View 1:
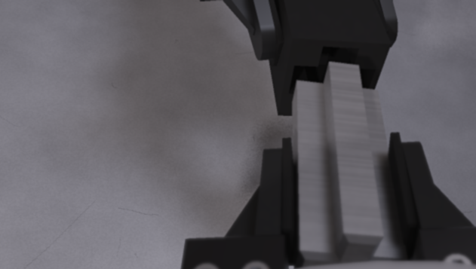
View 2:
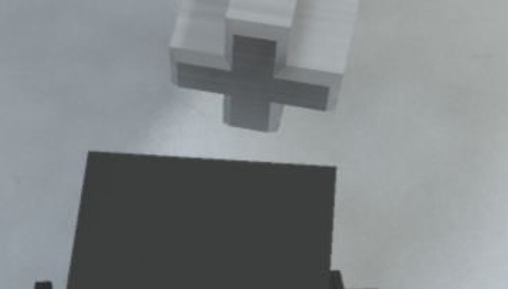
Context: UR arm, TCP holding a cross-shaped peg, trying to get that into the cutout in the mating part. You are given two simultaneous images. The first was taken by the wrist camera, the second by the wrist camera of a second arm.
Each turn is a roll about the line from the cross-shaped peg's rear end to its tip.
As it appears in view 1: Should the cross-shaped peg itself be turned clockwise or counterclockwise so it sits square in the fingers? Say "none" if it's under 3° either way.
Counterclockwise
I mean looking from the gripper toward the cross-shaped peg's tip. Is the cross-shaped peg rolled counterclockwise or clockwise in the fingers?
Clockwise
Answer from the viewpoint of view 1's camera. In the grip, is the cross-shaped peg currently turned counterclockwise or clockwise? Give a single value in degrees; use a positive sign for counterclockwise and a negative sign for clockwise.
-13
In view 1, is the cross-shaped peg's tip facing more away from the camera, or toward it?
Away
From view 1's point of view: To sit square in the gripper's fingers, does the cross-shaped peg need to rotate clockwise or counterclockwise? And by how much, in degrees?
13° counterclockwise
